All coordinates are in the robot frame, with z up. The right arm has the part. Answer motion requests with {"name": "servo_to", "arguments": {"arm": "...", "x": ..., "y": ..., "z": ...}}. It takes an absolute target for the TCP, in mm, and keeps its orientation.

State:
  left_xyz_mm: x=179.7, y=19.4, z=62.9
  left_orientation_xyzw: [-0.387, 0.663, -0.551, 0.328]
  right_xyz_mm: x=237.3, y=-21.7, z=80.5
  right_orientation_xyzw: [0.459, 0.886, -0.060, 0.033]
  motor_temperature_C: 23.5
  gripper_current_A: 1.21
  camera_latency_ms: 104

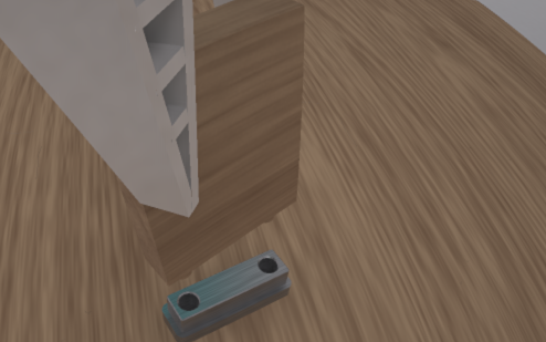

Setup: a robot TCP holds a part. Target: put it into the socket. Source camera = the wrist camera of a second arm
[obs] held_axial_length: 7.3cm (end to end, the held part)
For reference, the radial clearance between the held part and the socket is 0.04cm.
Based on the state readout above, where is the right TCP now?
x=237.3, y=-21.7, z=80.5
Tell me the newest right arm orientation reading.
[0.459, 0.886, -0.060, 0.033]
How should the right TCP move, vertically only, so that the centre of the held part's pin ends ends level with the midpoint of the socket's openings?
{"name": "servo_to", "arguments": {"arm": "right", "x": 237.3, "y": -21.7, "z": 58.0}}
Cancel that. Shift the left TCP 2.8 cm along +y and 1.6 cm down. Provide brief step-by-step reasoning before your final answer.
Now at x=179.7, y=19.4, z=62.9
Move by x=0.0, y=28.0, z=-16.0
x: 179.7 + 0.0 = 179.7
y: 19.4 + 28.0 = 47.4
z: 62.9 - 16.0 = 46.9
Answer: {"name": "servo_to", "arguments": {"arm": "left", "x": 179.7, "y": 47.4, "z": 46.9}}
